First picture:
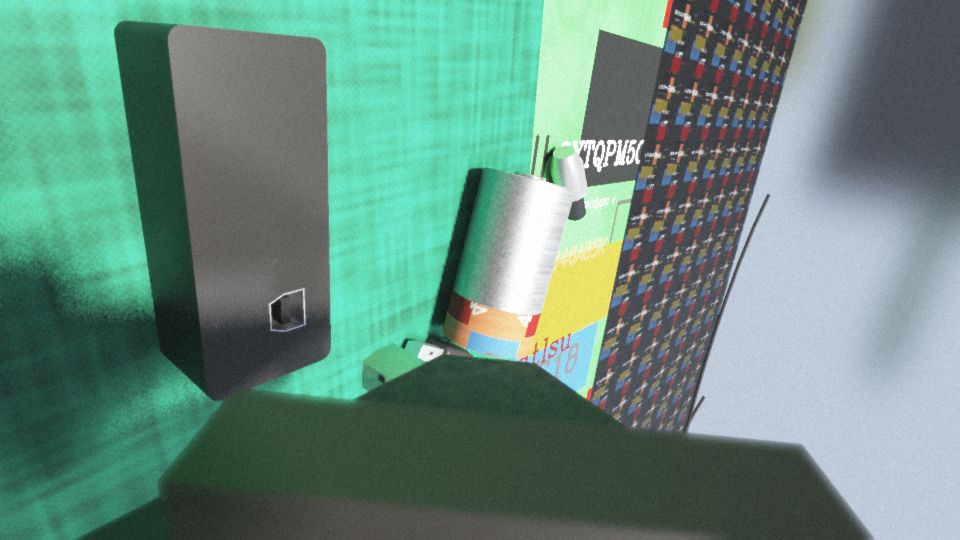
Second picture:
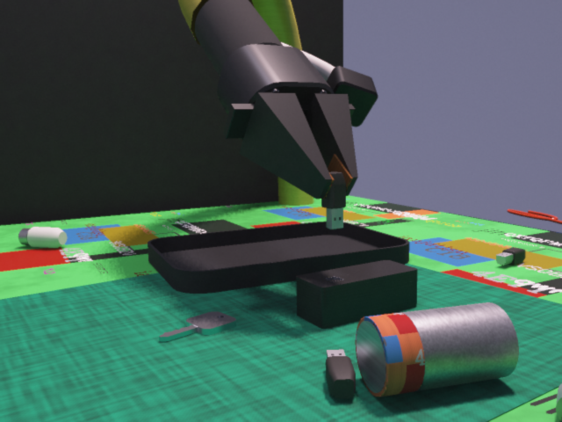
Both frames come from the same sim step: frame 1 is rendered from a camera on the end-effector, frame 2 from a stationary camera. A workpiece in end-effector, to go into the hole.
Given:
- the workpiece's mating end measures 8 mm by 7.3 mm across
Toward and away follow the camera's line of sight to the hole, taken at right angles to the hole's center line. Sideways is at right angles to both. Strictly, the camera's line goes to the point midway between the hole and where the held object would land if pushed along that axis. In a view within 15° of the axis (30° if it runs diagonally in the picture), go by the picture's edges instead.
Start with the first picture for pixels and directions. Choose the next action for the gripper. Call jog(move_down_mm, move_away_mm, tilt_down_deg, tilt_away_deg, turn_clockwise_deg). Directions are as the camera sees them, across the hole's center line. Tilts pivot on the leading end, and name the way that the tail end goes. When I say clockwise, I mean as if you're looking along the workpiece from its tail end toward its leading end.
jog(0.1, -0.1, 0, 0, 0)

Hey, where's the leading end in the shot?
[376, 366]

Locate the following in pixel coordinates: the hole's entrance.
[287, 311]

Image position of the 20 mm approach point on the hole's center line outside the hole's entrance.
[342, 346]

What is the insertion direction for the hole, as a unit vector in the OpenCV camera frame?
[-0.75, -0.30, 0.59]

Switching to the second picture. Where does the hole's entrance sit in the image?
[333, 279]

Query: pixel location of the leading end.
[333, 227]

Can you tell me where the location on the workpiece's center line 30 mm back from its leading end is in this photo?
[333, 175]

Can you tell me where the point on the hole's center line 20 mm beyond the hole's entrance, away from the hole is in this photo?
[333, 245]

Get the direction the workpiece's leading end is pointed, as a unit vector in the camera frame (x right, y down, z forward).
[0.02, 0.99, 0.16]

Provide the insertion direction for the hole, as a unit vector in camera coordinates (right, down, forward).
[0.02, 0.99, 0.15]

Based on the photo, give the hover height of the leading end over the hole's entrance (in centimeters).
3.06 cm

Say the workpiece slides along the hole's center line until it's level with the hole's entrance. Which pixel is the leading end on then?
[334, 279]

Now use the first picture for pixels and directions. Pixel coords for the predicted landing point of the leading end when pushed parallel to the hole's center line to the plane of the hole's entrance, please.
[288, 311]
